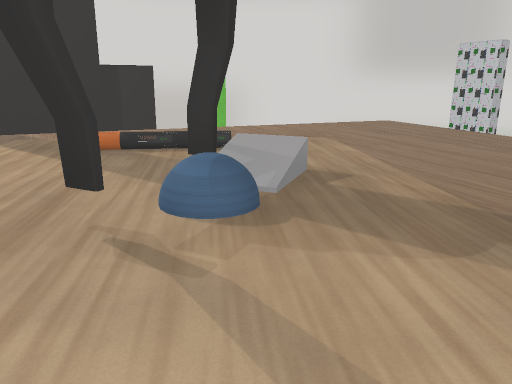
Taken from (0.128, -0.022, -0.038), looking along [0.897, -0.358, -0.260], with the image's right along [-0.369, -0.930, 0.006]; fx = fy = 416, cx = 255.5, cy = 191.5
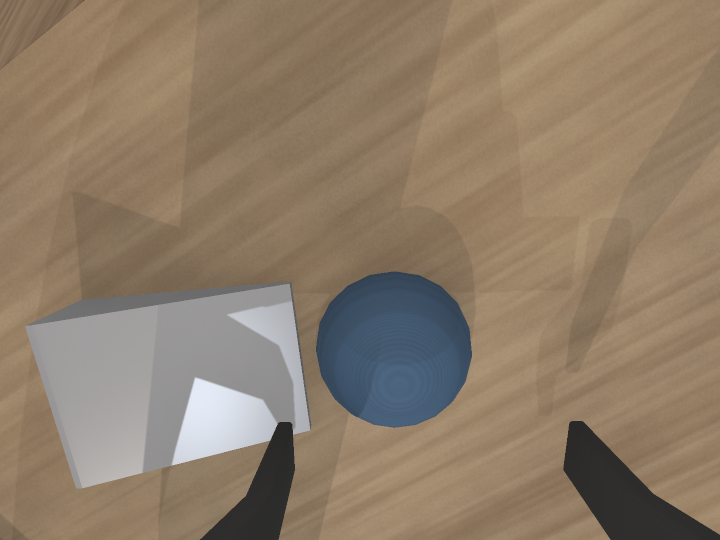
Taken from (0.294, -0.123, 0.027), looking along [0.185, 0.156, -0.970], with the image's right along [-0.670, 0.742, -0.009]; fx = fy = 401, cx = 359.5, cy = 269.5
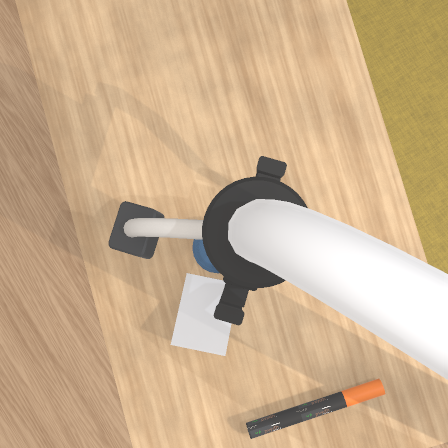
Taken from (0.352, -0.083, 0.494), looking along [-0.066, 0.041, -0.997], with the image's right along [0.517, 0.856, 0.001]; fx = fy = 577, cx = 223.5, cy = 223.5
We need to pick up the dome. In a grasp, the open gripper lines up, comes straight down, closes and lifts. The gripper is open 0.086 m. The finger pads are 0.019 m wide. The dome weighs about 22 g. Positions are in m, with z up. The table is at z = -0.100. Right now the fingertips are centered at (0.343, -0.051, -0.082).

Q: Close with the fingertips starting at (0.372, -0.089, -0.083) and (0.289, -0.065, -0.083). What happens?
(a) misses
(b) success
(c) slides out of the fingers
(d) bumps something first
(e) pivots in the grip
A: c
